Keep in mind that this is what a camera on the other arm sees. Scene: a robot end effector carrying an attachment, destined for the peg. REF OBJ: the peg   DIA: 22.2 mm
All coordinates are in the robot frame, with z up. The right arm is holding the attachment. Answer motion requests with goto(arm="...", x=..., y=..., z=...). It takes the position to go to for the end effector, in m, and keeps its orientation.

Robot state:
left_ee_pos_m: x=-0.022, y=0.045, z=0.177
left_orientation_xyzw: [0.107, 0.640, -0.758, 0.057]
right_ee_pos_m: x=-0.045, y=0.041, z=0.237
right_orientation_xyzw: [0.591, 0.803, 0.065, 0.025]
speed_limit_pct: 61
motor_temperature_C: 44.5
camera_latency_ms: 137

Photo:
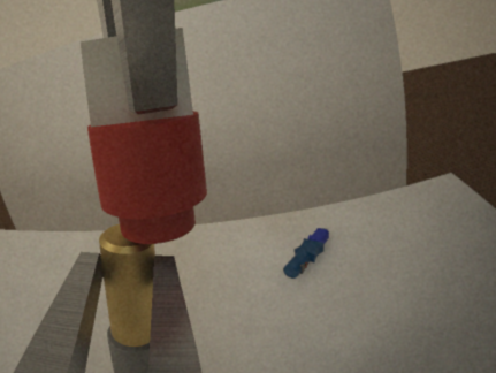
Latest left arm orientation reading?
[0.107, 0.640, -0.758, 0.057]
